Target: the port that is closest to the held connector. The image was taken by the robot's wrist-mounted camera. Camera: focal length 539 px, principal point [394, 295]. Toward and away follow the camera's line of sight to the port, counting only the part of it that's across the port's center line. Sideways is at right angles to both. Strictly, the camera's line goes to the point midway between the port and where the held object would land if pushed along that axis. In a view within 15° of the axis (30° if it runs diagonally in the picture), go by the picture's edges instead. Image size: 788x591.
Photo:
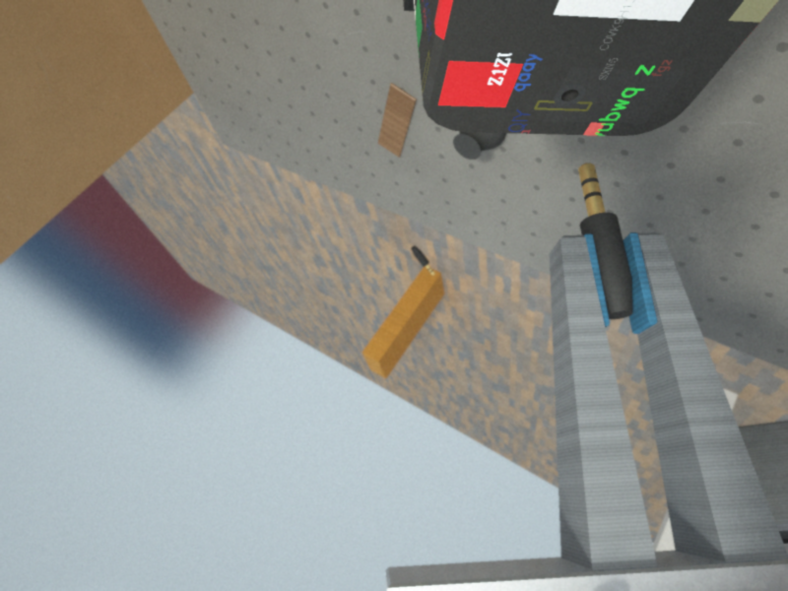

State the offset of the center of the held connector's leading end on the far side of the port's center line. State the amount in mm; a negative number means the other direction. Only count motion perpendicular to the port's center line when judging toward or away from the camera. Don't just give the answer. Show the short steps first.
Tip at [586, 166], port at [569, 95]
Gap along the axis ≈ 17.6 mm
Pushed straight in, it lands at [571, 103]
Its miss has a component of 8.1 px away from the camera
Scale that way ≈ 2.81 px/mm
Offset = 8.1 / 2.81 = 2.9 mm
Answer: 2.9
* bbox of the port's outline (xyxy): [561, 89, 578, 101]
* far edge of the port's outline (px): [571, 100]
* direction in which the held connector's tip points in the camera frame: [-0.05, -0.92, 0.38]
